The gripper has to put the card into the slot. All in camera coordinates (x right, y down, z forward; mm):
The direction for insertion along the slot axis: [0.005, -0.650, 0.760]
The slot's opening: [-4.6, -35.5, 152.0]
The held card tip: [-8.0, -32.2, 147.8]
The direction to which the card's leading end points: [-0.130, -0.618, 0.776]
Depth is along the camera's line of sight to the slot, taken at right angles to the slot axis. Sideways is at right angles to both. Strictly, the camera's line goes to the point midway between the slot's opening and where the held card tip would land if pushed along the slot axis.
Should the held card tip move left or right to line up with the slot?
right

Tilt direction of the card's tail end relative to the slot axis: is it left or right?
right

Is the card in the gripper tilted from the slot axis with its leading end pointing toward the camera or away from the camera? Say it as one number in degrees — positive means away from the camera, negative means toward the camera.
3
